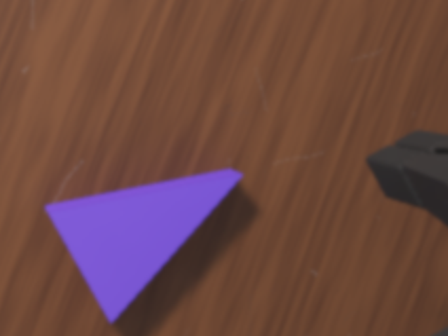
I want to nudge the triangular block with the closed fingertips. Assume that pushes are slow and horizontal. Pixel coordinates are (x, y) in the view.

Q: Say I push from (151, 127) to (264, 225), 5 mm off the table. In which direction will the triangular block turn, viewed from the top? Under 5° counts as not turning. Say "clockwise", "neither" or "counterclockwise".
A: clockwise
